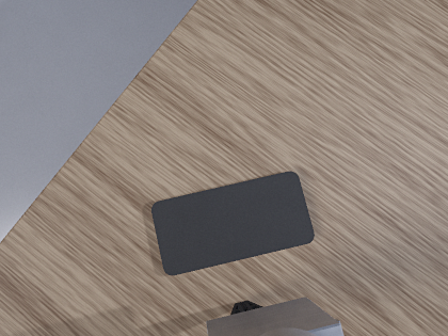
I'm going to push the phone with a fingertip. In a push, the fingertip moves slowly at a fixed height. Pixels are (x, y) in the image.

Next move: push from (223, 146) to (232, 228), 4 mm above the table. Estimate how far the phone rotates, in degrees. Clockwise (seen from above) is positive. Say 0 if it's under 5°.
0
